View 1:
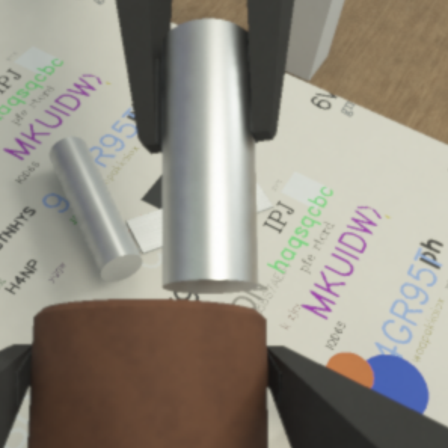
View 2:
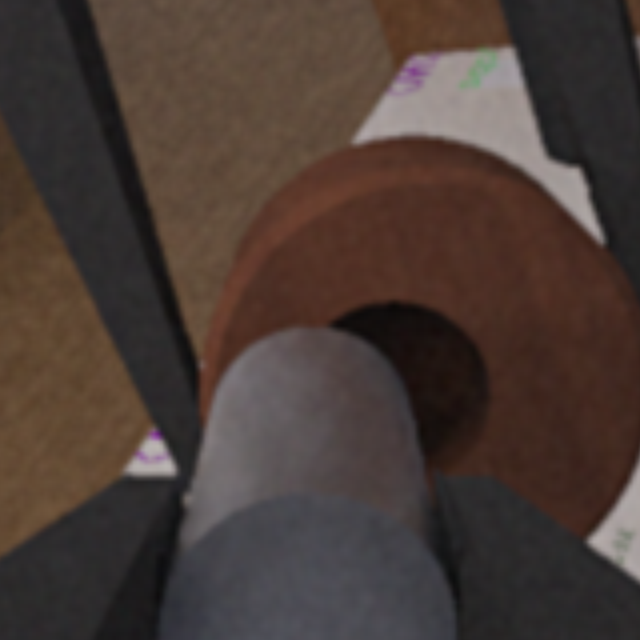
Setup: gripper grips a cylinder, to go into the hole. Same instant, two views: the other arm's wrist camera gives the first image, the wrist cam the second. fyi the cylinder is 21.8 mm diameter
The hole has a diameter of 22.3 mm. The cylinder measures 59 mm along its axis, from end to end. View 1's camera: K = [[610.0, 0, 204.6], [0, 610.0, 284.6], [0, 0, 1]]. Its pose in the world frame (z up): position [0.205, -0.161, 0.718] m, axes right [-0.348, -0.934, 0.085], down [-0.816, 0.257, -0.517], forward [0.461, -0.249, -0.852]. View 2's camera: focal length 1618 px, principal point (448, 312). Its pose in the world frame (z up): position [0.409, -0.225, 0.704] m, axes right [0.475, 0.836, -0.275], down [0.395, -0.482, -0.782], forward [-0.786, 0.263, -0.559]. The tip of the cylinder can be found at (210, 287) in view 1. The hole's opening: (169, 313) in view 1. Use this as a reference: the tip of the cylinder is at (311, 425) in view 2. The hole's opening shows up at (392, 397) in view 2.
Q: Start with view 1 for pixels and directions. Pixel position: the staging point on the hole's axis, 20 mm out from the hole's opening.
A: (170, 227)

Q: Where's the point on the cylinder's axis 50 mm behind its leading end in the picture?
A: (208, 80)

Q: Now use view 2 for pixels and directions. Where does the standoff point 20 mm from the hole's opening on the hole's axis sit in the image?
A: (399, 447)

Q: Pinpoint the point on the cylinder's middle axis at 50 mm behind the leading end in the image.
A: (309, 591)

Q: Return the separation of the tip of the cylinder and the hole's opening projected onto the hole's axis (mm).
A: 5.8 mm

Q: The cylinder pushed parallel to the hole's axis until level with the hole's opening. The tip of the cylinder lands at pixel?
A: (312, 411)

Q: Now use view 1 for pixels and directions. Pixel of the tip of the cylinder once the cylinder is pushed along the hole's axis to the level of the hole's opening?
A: (210, 312)

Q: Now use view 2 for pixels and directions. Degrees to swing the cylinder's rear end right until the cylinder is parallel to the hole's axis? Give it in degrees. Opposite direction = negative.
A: -0.5

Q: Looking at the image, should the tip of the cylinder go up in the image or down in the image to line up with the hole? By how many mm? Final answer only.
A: Up, 1.4 mm
